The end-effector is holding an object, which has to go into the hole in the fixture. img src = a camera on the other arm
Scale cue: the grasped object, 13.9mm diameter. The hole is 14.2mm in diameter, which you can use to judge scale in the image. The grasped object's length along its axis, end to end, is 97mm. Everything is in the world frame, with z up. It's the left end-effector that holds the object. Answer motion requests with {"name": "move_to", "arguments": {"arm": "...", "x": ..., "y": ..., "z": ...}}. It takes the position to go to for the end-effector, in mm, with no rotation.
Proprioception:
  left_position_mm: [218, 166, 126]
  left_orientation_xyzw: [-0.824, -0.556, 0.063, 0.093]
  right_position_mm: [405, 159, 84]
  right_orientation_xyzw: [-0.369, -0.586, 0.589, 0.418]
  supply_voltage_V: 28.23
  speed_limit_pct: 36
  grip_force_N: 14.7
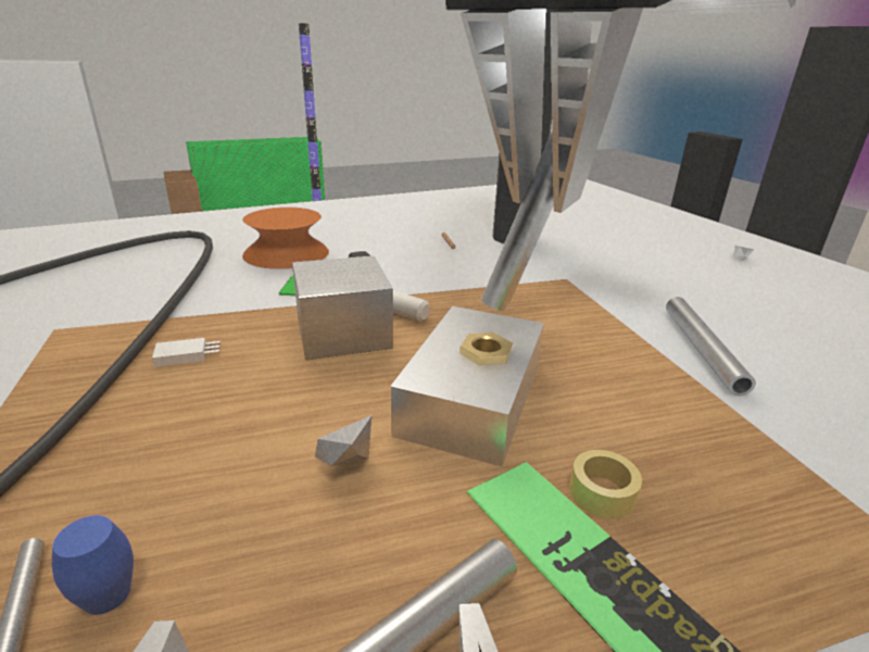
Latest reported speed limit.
36%
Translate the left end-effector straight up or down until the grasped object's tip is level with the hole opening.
{"name": "move_to", "arguments": {"arm": "left", "x": 218, "y": 166, "z": 109}}
